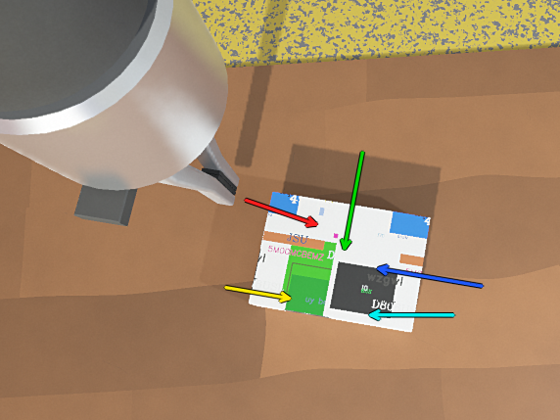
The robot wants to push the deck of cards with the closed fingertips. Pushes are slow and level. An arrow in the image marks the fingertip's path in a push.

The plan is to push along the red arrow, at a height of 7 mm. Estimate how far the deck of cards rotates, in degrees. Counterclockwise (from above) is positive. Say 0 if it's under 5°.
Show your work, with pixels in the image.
The push goes from [245, 200] to [315, 224].
In the image, it goes mostly right.
The center of mass is at [342, 262].
The push's line passes above the center of mass.
Pushing right, above the center of mass, turns it clockwise.
Answer: -7
